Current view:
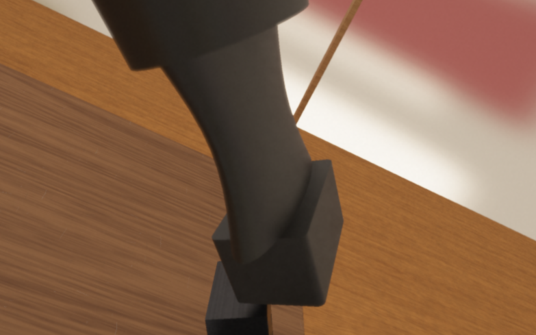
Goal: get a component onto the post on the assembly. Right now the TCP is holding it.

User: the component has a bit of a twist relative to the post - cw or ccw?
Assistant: cw
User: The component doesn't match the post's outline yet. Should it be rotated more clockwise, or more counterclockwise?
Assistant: It should be rotated more counterclockwise.
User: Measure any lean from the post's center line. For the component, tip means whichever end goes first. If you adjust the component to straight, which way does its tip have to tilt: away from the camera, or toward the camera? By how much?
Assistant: Toward the camera, 7 degrees
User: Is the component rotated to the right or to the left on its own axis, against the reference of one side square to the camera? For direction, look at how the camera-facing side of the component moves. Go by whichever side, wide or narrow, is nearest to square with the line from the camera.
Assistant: left
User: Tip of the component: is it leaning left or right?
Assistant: Right.
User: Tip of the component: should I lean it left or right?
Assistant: Left.
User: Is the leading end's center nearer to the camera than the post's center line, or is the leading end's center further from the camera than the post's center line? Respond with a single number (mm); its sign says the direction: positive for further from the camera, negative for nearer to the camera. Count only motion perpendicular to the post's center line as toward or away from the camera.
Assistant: -0.7
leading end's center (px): (295, 258)
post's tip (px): (239, 285)
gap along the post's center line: 5.1 mm
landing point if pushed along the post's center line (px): (296, 283)
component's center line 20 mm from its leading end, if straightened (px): (289, 144)
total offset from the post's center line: 10.1 mm
